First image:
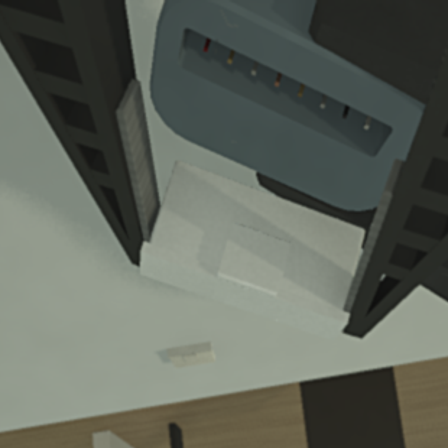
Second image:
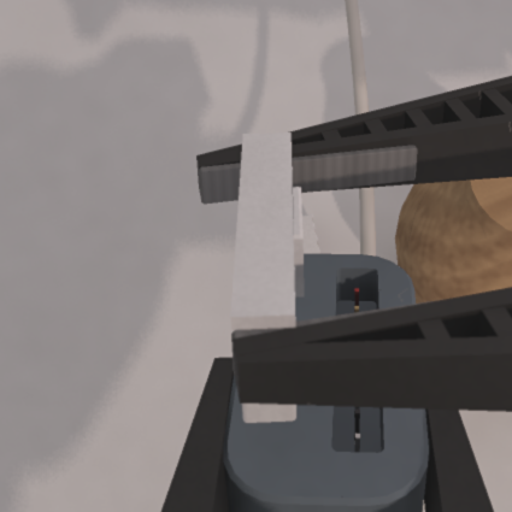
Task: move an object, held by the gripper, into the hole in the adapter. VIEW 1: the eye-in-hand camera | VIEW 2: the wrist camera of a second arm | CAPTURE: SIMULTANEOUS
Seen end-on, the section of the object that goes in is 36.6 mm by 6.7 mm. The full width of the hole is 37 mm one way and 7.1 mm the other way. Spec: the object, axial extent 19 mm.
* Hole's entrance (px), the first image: [286, 97]
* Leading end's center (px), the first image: [269, 206]
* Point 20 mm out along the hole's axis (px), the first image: [256, 200]
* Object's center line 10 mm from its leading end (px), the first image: [255, 253]
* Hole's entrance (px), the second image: [357, 348]
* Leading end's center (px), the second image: [270, 317]
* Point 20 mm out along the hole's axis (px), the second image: [360, 249]
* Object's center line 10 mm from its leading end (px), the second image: [268, 265]
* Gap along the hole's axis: 10.0 mm
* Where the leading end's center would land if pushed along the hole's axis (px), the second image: [273, 365]
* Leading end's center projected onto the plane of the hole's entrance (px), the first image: [282, 160]
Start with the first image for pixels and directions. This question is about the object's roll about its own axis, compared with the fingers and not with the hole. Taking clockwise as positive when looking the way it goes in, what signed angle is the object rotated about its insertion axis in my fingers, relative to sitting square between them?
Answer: 11°
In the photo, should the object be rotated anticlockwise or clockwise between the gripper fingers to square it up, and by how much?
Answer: It should be rotated 11° anticlockwise between the fingers.
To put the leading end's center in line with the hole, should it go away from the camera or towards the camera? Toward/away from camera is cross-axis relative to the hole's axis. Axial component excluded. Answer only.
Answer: Towards
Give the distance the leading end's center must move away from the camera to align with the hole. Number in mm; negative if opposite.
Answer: -13.0
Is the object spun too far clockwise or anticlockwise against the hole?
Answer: anticlockwise
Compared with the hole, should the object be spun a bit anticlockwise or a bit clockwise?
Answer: clockwise
